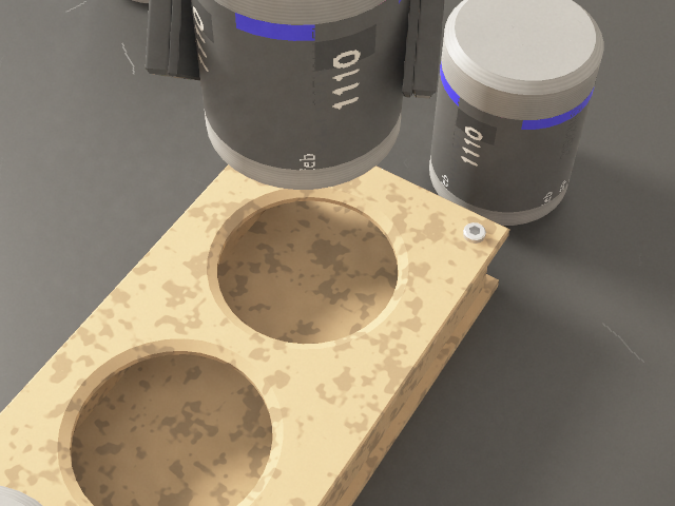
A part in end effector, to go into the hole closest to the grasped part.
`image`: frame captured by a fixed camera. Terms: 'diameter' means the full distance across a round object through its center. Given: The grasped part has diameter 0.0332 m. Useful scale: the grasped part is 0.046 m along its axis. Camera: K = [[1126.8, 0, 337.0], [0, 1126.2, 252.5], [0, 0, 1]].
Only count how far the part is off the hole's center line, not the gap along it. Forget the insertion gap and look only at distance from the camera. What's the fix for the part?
Move it away from the camera.

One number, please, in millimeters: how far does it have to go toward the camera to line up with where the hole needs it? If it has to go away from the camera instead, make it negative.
-1.3 mm

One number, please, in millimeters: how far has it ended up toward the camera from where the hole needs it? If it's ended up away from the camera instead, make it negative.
+1.3 mm
